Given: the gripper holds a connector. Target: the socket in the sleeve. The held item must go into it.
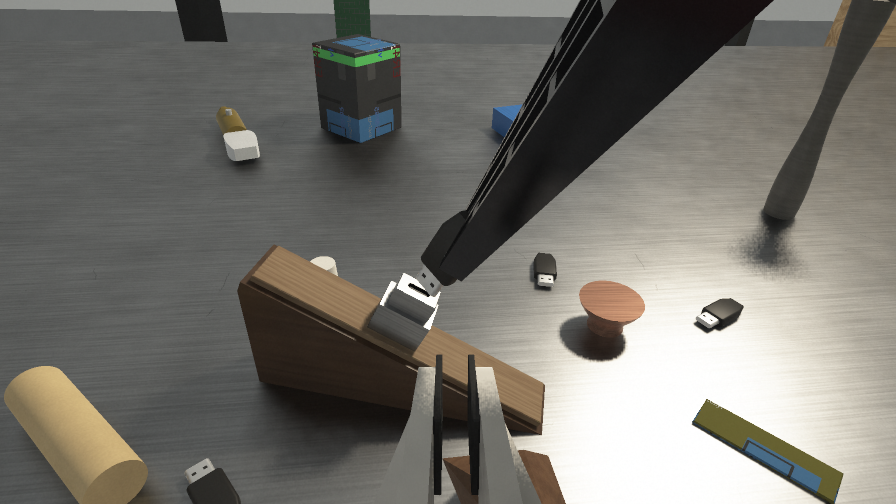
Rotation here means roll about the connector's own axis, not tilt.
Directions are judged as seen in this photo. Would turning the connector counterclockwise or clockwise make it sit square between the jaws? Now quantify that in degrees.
30° counterclockwise

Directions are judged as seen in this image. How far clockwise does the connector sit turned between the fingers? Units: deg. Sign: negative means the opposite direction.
30

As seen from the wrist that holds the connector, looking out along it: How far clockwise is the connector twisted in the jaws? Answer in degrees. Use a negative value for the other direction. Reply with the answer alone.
30

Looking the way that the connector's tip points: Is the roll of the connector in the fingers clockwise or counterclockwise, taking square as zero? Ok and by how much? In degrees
30° clockwise
